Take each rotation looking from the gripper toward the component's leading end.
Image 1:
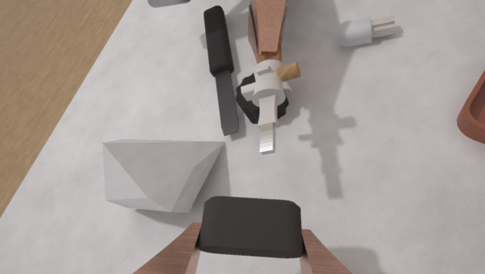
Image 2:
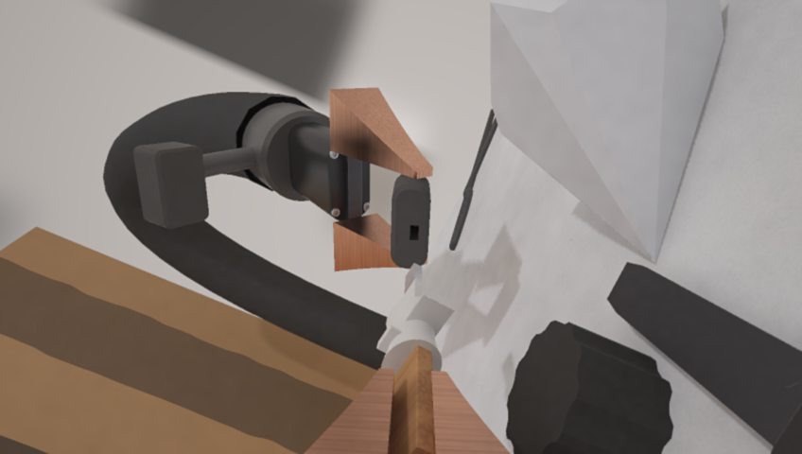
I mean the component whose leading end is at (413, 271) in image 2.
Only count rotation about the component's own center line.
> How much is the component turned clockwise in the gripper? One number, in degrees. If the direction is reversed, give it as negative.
+28
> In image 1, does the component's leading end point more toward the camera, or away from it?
toward
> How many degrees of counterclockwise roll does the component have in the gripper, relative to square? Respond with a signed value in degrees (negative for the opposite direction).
-28
